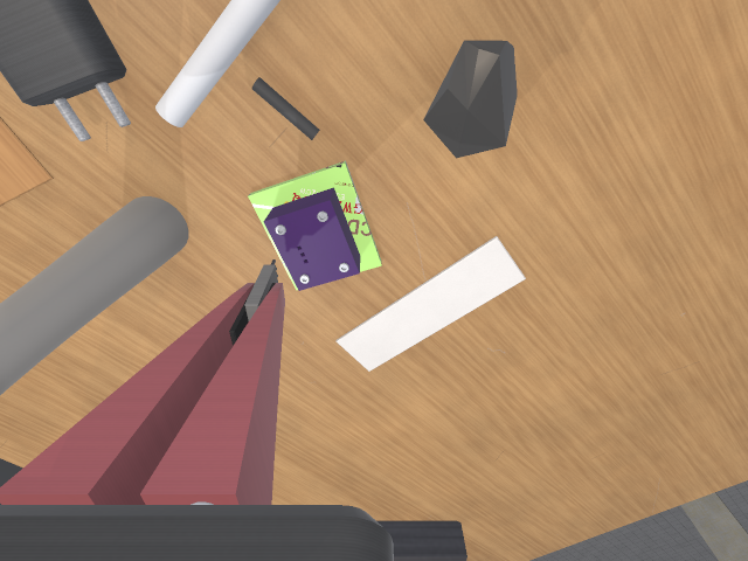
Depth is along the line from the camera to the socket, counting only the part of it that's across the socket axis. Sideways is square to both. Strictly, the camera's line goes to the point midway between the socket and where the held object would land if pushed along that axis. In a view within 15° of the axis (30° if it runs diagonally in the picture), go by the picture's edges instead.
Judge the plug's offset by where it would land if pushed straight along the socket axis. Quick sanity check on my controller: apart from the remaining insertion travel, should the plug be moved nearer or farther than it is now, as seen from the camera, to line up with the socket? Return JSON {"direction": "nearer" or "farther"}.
{"direction": "nearer"}
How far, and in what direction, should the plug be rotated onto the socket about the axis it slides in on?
18 degrees counterclockwise
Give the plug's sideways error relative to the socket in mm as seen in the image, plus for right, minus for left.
-8.5 mm
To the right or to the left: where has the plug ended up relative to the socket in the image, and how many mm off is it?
To the left, 8.5 mm
